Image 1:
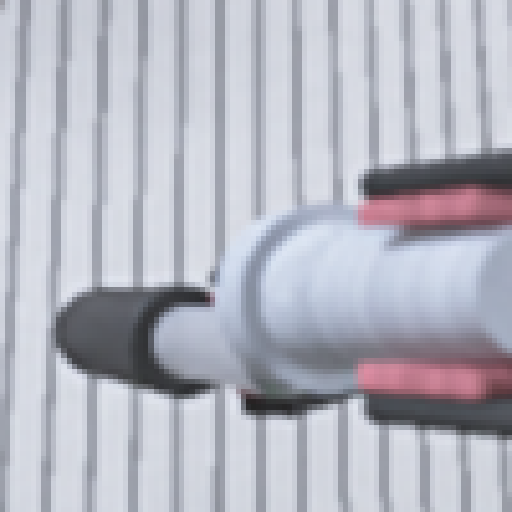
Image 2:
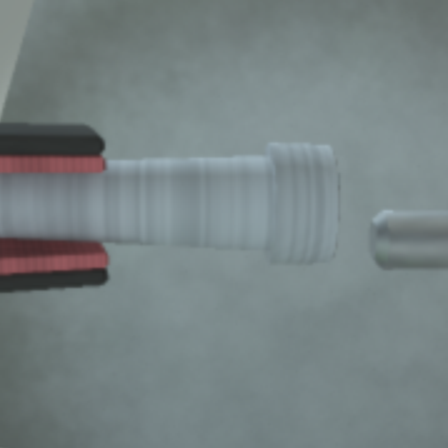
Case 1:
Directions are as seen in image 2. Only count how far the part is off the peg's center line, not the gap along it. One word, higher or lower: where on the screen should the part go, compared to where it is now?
lower
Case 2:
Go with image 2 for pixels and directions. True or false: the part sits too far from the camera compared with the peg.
False
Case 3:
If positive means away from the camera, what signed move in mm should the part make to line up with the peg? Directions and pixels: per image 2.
+1.1 mm
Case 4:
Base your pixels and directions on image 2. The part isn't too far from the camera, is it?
No, it isn't.
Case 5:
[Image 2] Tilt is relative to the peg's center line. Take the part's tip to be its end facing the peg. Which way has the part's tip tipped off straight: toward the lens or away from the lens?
Away from the lens, by 2°.
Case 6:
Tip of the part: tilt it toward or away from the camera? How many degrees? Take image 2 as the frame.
Toward, 2°
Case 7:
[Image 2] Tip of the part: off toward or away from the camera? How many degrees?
Away, 2°
